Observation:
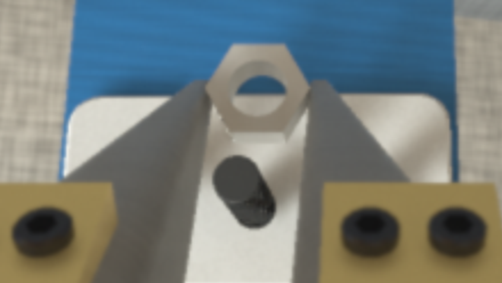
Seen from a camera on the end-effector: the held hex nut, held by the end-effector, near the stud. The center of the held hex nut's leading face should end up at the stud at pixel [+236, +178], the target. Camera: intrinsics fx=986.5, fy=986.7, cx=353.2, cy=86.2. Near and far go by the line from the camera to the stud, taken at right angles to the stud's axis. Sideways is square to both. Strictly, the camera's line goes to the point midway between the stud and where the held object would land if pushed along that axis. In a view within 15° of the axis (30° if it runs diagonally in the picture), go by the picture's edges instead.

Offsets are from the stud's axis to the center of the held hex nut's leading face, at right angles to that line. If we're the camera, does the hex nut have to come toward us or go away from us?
toward us
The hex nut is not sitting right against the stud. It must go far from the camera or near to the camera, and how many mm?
Near to the camera, by 4.7 mm.
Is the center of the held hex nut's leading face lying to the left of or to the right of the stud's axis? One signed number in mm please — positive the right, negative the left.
8.7
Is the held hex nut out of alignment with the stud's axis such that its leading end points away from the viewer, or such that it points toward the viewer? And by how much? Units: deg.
1.0° away
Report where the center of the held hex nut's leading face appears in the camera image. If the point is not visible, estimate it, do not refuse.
(261, 101)
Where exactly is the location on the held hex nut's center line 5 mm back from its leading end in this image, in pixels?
(258, 91)
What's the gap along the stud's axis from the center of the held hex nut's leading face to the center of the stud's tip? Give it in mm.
14.5 mm
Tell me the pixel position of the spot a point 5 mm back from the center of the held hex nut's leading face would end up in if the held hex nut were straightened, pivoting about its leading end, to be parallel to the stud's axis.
(257, 91)
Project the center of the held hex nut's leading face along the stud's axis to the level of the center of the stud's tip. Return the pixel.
(272, 128)
